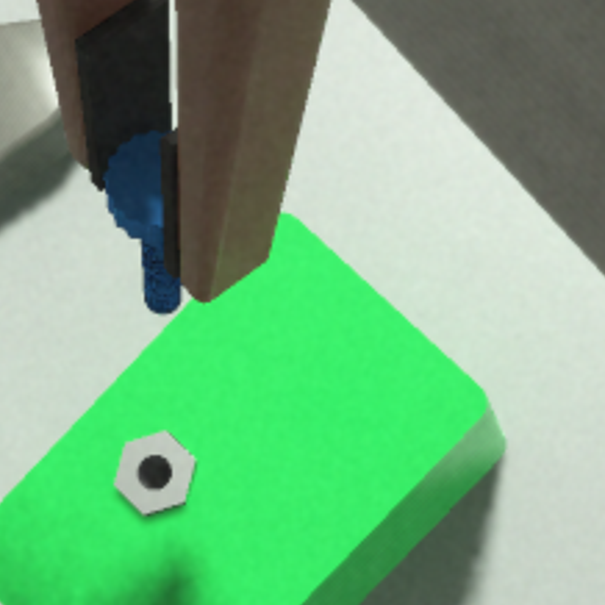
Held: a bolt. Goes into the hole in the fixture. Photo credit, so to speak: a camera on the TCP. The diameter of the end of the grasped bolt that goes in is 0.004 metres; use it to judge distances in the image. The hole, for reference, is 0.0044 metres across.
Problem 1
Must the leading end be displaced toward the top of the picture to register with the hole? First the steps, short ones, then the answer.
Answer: Leading end at (163, 298), hole at (154, 472)
Gap along the axis ≈ 34.7 mm
Pushed straight in, it lands at (235, 364)
Its miss has a component of 104.9 px toward the top of the picture
Scale that way ≈ 8.18 px/mm
Offset = 104.9 / 8.18 = 12.8 mm
=> No
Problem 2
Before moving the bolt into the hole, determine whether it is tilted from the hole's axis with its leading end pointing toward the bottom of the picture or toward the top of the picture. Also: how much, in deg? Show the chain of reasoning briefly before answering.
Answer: Leading end at (163, 298)
20 mm back along its center line: (159, 210)
If it were straight, that would be at (108, 248)
The difference has a component of 36.4 px toward the top of the picture
At about 10.59 px/mm, that's 36.4 / 10.59 = 3.4 mm
Its rear end leans asin(3.4 / 20) = 10° that way, so its leading end points toward the bottom of the picture
=> Down, 10°
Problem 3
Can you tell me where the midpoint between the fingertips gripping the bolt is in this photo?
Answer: (168, 205)
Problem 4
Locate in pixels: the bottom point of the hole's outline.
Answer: (154, 490)
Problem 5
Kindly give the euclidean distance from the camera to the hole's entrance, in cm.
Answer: 22.4 cm
